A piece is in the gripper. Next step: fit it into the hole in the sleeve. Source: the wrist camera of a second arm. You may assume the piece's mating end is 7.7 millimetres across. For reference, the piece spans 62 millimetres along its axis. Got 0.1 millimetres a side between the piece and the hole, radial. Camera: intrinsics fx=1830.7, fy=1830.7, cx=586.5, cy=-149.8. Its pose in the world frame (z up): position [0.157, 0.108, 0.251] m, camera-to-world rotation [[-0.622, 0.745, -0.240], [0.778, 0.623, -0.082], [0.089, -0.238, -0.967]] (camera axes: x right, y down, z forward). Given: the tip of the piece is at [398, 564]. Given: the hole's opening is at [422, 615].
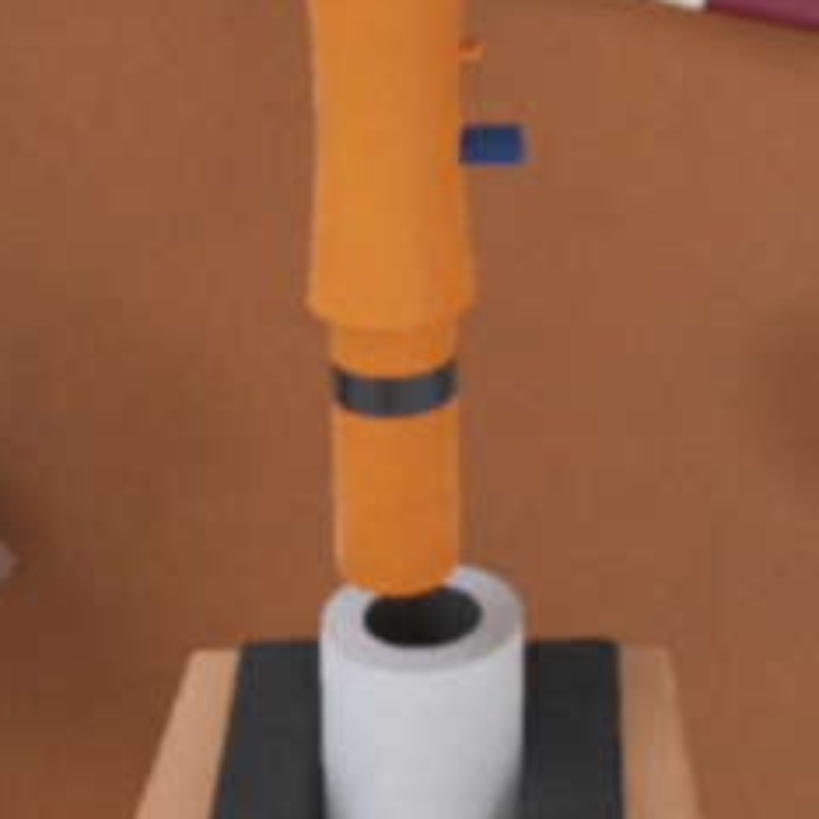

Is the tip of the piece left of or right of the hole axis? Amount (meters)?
0.0015 m left

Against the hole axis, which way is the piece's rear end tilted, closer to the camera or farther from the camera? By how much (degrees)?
0.2° closer

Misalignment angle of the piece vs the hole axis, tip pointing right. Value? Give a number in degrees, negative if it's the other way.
0.5

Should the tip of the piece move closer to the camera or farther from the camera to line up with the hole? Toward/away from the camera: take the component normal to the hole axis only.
farther

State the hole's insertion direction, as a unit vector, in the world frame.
[0.70, 0.61, -0.37]

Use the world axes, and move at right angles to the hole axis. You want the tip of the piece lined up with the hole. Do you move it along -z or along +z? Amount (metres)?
0.0034 m -z

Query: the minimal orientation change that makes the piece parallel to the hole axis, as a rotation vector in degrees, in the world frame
[0, 0, 0]

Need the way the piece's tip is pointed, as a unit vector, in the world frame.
[0.70, 0.61, -0.37]
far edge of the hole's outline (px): [421, 583]
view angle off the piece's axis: 60.7°
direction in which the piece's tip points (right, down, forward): [0.01, 0.99, 0.14]
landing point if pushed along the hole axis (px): [399, 647]
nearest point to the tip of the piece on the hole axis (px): [421, 534]
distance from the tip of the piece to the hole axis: 0.0039 m
